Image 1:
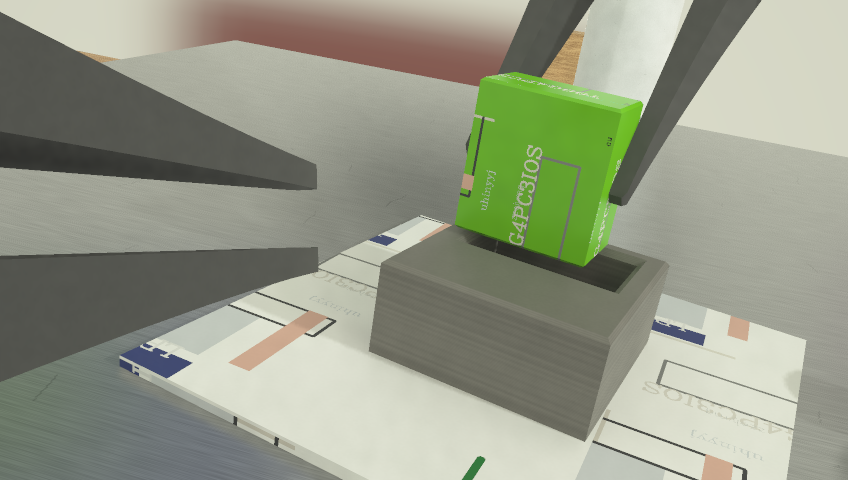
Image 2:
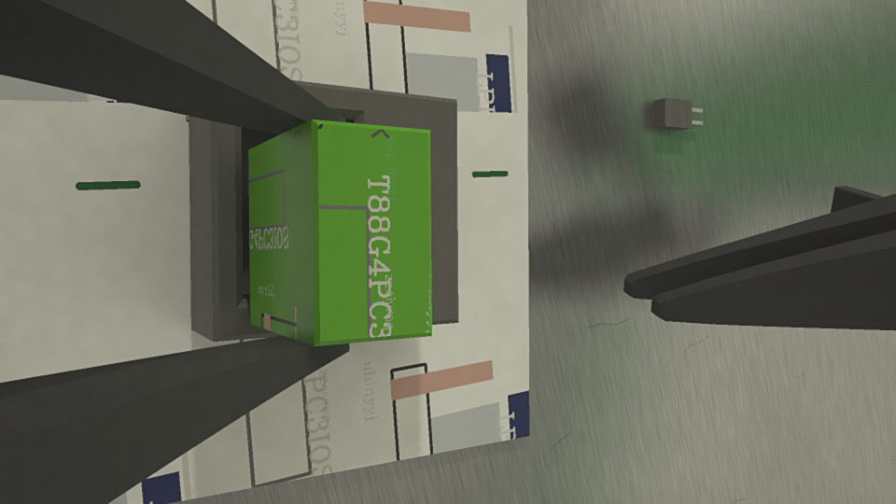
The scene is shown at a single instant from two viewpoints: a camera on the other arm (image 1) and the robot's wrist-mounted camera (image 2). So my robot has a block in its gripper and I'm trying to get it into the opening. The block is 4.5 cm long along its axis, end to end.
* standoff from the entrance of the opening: 1.2 mm
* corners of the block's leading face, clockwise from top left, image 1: (457, 227), (488, 210), (603, 247), (580, 267)
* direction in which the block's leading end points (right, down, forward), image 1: [-0.16, 0.92, 0.35]
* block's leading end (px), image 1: (531, 237)
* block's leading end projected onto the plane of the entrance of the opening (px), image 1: (530, 240)
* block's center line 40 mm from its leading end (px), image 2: (365, 233)
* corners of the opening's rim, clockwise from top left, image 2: (243, 107), (356, 118), (358, 293), (245, 299)
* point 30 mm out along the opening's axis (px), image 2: (351, 197)
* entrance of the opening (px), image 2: (303, 204)
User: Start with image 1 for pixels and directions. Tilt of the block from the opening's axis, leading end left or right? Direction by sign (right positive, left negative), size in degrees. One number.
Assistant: -0.3
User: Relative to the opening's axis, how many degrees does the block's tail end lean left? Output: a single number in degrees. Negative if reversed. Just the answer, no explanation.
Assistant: -0.3
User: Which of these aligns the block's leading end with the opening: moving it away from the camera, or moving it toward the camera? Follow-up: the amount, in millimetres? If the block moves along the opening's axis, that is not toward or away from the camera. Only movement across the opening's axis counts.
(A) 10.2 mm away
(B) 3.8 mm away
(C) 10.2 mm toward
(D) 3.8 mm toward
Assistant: D
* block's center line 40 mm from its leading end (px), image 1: (559, 106)
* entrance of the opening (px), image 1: (553, 250)
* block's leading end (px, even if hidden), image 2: (298, 237)
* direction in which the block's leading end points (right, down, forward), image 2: [-0.51, 0.00, 0.86]
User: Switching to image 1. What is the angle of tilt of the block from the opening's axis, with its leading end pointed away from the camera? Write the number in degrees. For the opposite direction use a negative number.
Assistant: 0.0
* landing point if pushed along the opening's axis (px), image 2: (297, 237)
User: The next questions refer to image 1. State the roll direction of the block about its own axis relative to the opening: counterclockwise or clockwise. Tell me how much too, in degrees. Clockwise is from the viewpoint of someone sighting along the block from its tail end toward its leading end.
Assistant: 0.0°
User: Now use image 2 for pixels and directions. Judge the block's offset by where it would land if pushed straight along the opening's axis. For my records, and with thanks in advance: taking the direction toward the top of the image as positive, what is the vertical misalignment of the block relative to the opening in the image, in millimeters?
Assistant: -7.7 mm
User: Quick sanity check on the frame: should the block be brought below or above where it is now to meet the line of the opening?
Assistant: Above
